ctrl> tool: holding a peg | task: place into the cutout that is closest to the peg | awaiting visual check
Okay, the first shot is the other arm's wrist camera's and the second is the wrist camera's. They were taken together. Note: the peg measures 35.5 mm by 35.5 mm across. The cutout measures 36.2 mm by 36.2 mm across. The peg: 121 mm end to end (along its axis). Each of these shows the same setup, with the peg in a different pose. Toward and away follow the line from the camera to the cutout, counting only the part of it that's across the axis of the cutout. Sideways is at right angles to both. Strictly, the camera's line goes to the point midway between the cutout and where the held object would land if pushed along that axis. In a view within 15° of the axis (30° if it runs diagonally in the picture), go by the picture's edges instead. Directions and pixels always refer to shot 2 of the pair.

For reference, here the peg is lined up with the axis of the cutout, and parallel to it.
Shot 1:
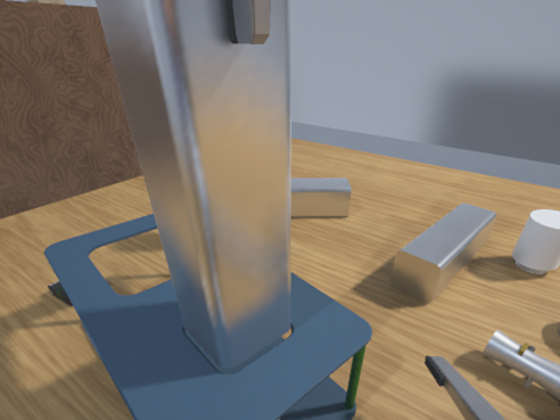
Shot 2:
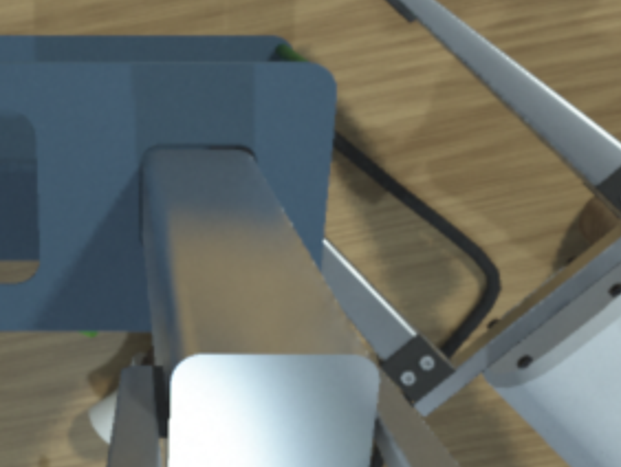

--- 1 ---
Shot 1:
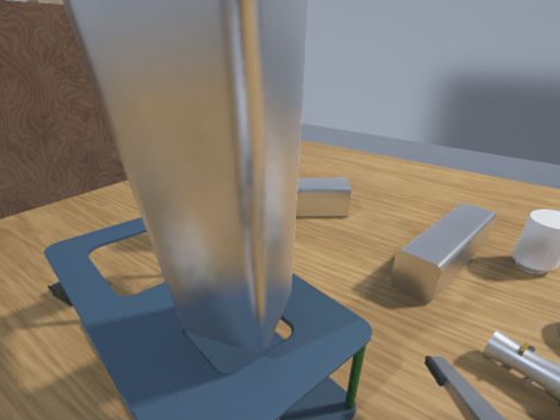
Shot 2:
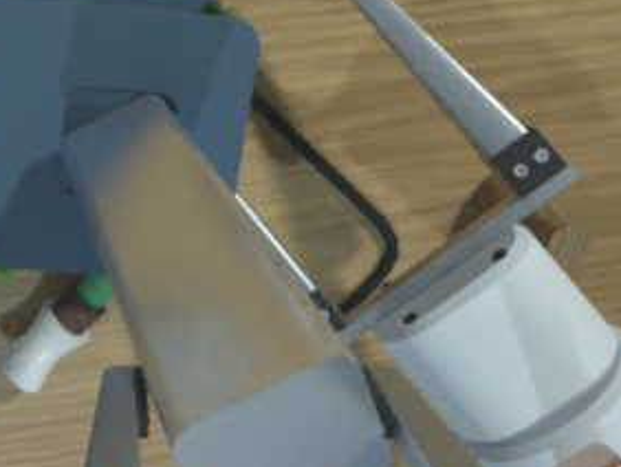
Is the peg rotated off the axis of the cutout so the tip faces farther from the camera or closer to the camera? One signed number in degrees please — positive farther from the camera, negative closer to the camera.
-8
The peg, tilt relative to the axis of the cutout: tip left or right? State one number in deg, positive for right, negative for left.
-7

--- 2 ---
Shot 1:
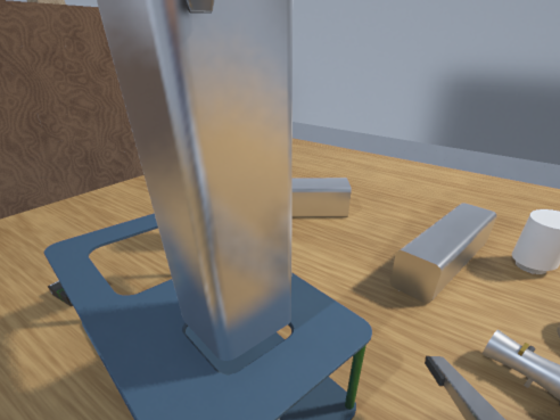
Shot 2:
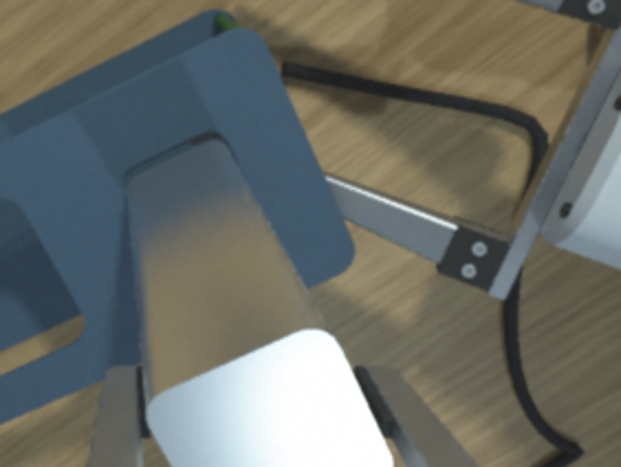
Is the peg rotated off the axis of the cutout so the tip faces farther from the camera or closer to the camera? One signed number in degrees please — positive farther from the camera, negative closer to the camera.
0
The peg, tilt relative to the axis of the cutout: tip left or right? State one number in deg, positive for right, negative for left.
0

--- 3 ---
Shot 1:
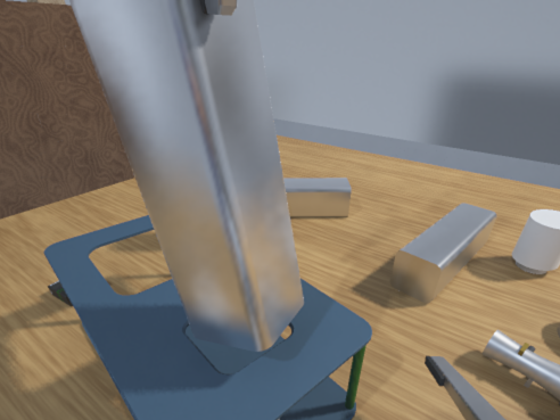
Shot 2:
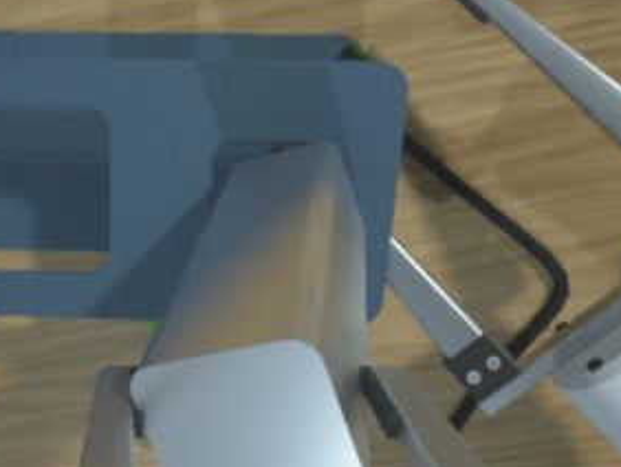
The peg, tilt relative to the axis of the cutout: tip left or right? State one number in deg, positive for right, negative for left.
12
